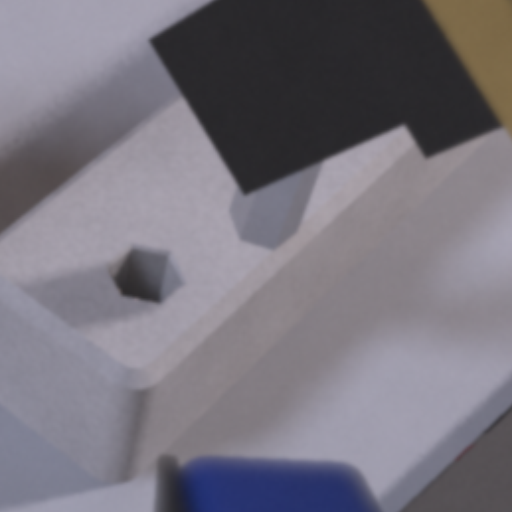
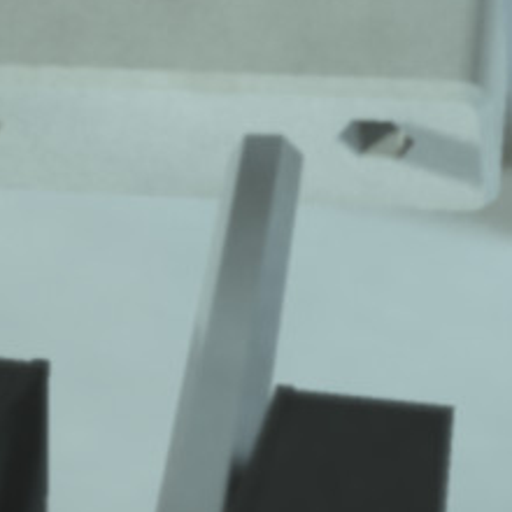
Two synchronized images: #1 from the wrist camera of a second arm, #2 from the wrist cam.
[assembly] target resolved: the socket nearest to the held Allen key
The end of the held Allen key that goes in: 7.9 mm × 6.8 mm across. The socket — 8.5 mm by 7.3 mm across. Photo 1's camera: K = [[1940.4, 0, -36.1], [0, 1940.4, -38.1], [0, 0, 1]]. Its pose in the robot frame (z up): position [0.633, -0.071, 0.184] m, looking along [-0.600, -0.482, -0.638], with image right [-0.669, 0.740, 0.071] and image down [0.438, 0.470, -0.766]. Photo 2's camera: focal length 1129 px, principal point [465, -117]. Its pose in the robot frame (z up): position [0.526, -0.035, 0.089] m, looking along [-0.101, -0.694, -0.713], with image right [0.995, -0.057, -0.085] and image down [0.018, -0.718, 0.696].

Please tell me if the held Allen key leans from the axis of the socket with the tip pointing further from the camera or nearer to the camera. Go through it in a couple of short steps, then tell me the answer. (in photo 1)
If it were straight, the held Allen key would be seen about 44° from end-on
It's seen about 37° from end-on
Its rear end leans 44 - 37 = 7° nearer to the camera, so its tip points further from the camera
Final answer: Further

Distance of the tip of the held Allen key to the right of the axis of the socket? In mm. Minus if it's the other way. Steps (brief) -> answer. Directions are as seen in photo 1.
Tip at [262, 223], socket at [146, 273]
Gap along the axis ≈ 7.0 mm
Pushed straight in, it lands at [251, 265]
Its miss has a component of 101.4 px to the right
Scale that way ≈ 8.92 px/mm
Offset = 101.4 / 8.92 = 11.4 mm
Final answer: 11.4

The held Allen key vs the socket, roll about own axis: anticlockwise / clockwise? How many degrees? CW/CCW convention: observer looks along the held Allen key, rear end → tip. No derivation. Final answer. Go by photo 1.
5 degrees clockwise

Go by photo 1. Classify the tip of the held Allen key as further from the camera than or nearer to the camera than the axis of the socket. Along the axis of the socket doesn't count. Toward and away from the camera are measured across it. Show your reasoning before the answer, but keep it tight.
Photo 1: tip at [262, 223], socket at [146, 273]
Photo 2: tip at [267, 151], socket at [374, 140]
Let g be the gap along the axis, d the offset away from photo 1's camera, and s the offset to the right in photo 1
s ≈ 11.4 mm
In photo 1 it looks 8.0 mm out along the axis: 0.67 g + 0.74 d - 0.03 s = 8.0
In photo 2 it looks -11.0 mm across the axis (right is positive): -0.78 d - 0.63 s = -11.0
Solving: g = 7.0 mm, d = 4.9 mm
Final answer: Further

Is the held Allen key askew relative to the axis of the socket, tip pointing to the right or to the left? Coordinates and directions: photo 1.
Left
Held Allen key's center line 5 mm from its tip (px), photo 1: [271, 197]
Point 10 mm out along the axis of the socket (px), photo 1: [158, 212]
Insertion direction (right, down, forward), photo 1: [-0.07, 0.77, 0.64]
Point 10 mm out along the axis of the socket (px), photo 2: [361, 219]
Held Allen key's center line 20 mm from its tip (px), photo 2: [236, 326]
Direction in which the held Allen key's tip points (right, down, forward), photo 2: [0.00, -0.62, 0.79]
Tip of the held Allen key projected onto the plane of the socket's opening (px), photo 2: [280, 97]

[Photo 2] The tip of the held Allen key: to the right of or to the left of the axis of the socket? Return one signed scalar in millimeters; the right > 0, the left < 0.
-11.3

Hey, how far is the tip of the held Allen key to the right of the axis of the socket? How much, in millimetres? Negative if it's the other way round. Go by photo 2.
-11.3

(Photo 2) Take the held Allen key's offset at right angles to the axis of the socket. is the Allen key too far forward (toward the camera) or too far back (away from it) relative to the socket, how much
too far forward, 5.1 mm

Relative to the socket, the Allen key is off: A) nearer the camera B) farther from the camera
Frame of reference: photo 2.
A
